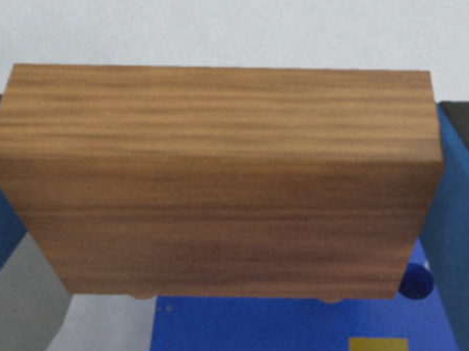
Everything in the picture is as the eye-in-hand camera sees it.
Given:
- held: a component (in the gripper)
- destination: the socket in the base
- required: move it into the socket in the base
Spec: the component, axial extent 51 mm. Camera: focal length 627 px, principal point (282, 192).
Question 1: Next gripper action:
Move the component 17 mm to the right and 2 mm away from the viewer. Then push it straight in.
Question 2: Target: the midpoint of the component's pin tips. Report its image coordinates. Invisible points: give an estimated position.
(237, 283)
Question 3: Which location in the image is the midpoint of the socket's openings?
(323, 279)
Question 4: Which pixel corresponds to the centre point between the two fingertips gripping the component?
(225, 156)
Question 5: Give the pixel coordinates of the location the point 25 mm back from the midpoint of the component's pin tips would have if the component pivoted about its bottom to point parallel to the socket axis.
(229, 216)
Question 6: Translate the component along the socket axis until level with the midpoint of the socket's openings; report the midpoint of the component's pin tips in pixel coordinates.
(237, 289)
